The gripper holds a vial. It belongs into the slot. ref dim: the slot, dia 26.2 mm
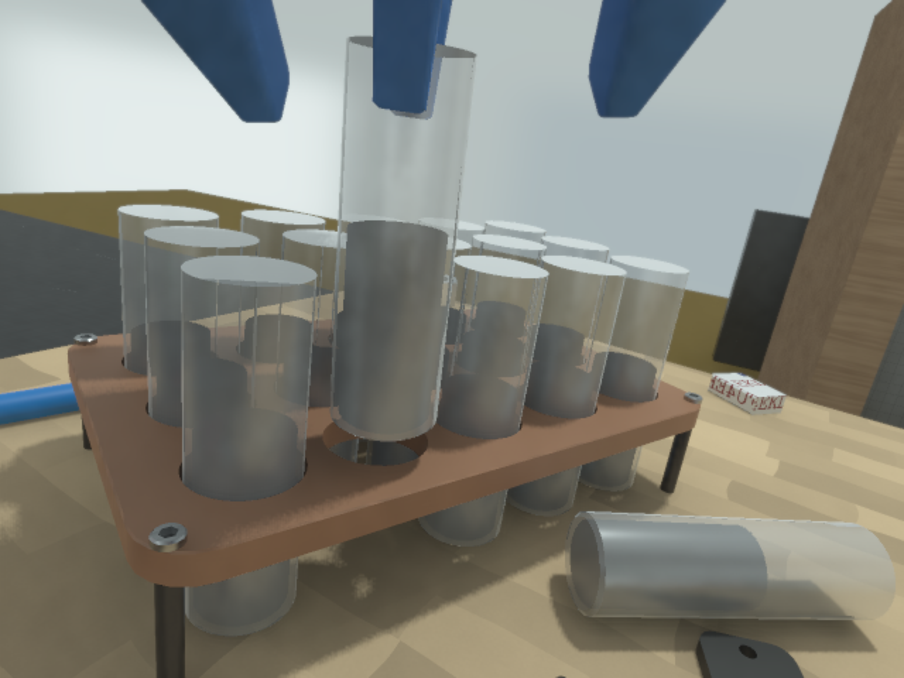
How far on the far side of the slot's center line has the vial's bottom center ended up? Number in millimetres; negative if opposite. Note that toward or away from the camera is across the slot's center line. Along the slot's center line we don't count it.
-6.0

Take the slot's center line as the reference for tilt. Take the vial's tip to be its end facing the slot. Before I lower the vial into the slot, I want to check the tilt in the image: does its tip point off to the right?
Yes

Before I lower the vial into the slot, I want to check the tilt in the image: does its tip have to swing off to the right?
No

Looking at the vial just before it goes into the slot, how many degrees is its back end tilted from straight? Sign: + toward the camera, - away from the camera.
+1.8°

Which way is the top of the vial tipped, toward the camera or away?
toward

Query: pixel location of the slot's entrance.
[376, 437]

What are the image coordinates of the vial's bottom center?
[383, 416]

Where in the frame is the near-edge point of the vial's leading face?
[381, 441]

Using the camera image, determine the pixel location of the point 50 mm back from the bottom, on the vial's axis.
[400, 201]

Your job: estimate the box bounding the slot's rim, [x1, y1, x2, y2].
[322, 414, 428, 465]

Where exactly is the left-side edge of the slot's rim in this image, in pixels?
[323, 433]

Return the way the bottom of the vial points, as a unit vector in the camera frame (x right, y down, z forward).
[-0.11, 0.93, 0.34]

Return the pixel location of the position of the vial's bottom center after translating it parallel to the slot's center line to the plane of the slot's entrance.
[380, 450]

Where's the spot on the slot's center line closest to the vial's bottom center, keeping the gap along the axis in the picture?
[379, 405]
